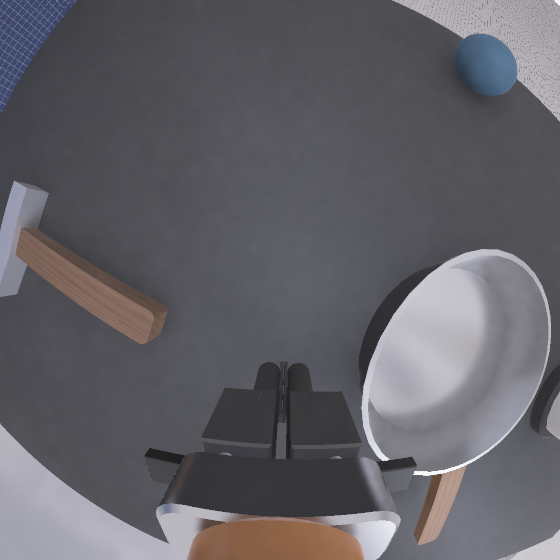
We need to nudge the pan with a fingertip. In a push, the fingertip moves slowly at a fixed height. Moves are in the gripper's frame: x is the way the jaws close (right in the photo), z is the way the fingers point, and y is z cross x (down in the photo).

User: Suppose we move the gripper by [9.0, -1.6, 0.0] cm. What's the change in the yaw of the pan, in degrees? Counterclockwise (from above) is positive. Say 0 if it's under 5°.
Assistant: -15

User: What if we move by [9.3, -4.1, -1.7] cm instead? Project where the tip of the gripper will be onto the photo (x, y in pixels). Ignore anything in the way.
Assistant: [442, 320]

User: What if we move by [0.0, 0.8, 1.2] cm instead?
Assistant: [283, 380]

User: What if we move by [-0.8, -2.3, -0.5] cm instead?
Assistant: [271, 346]
